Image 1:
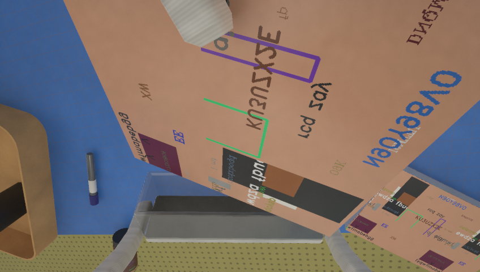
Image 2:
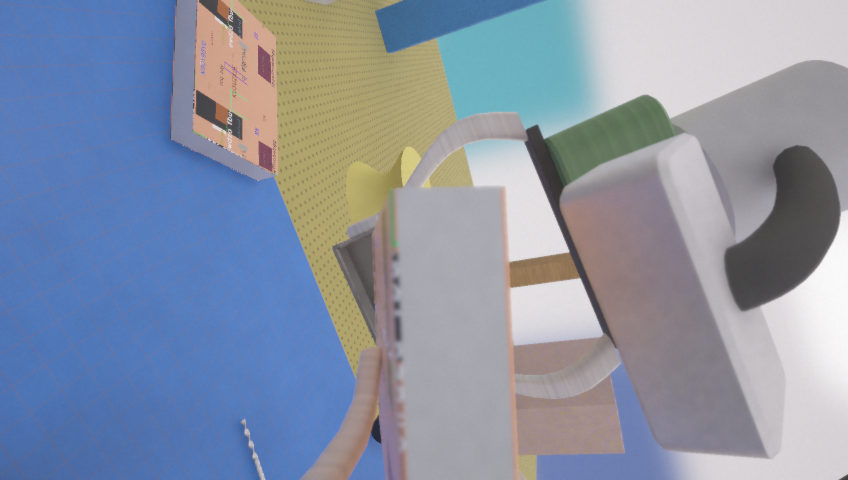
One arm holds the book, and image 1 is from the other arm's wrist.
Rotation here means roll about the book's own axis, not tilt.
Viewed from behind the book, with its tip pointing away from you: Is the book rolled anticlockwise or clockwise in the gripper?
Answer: Anticlockwise

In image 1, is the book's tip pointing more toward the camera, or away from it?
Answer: Away
